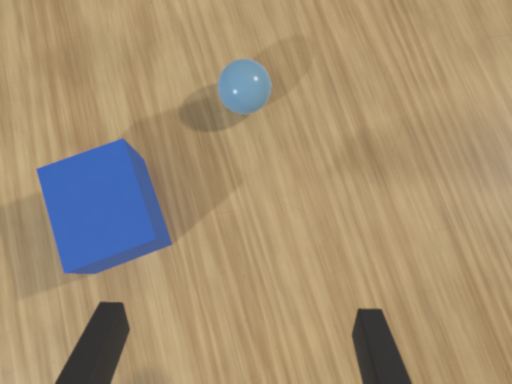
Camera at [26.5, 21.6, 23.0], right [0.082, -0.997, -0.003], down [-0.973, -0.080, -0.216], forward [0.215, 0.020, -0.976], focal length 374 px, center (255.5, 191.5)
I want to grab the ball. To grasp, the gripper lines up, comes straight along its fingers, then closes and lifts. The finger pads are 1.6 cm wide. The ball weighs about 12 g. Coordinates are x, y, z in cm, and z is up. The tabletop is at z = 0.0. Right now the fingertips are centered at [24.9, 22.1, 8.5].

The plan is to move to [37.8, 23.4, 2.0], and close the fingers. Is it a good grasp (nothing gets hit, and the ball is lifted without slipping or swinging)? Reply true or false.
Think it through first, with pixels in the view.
Open fingertips: [175, 83] and [311, 86]
Their height above the table: 2.0 cm
Way in: clear.
The fingers overlap it by 1.4 cm from their tips.
Width at the pads: 3.2 cm
Once gripped, the pads press on it about 10° from head-on.
Weight: about 12 g
Center of mass: [244, 86]
The pads can hold that.
Answer: true

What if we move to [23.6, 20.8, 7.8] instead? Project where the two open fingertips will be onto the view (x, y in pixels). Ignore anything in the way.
[160, 352] and [382, 358]

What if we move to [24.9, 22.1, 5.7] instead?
[148, 309] and [338, 314]
